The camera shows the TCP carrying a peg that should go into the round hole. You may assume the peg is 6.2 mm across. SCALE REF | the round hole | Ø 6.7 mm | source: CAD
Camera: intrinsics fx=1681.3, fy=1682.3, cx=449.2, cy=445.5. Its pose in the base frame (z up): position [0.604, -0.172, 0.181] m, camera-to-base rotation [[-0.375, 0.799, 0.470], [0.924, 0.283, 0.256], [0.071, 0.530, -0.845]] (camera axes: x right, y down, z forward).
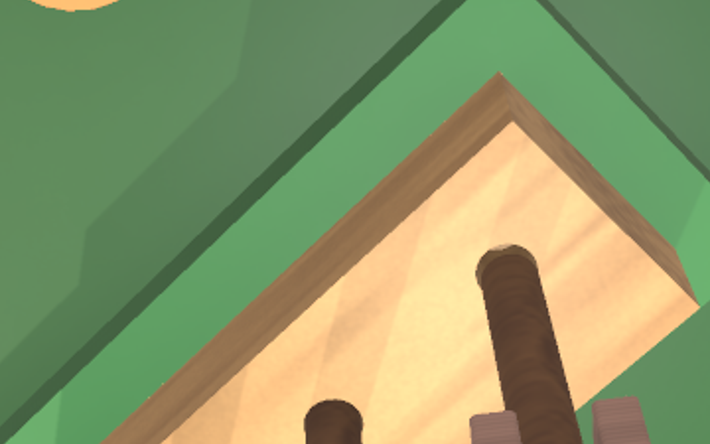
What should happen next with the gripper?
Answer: It's lined up and straight, so slide it straight in.
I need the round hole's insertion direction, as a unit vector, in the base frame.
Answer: [0.00, 0.00, -1.00]
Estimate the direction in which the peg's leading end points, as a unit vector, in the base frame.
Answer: [0.00, 0.00, -1.00]
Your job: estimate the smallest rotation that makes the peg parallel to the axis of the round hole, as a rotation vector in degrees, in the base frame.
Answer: [0, 0, 0]
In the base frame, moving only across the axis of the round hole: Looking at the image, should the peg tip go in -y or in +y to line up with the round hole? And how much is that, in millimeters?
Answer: -y, 0.1 mm
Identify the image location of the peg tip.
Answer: (510, 280)
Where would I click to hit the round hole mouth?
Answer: (506, 272)
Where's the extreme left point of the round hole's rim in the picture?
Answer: (476, 279)
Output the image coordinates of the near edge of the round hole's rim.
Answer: (500, 244)
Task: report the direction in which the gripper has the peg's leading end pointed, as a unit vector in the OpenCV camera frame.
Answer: [-0.07, -0.53, 0.84]
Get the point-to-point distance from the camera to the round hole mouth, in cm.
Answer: 17.9 cm
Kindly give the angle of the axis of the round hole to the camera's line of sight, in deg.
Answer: 27°
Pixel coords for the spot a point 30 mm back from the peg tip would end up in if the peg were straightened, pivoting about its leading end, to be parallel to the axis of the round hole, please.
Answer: (544, 430)
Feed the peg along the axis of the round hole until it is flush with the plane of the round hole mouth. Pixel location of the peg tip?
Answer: (508, 272)
